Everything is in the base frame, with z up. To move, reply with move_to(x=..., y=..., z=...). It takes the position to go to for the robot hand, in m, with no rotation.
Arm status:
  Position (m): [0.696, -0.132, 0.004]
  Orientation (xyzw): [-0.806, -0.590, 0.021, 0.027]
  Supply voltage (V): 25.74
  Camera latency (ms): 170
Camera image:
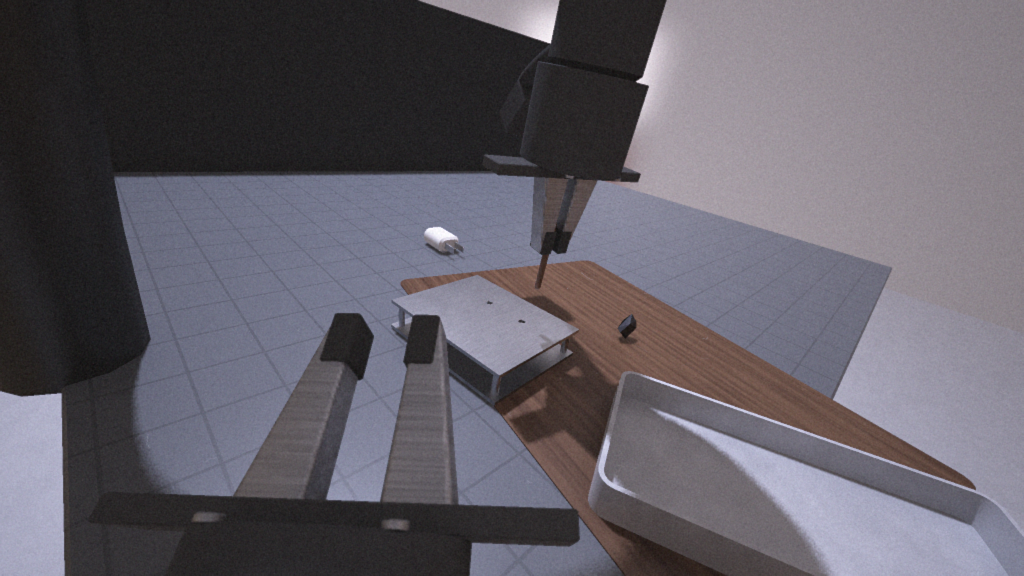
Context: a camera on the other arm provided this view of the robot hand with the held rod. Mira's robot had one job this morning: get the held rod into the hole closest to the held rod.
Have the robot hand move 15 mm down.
move_to(x=0.696, y=-0.132, z=-0.011)
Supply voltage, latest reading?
25.74 V
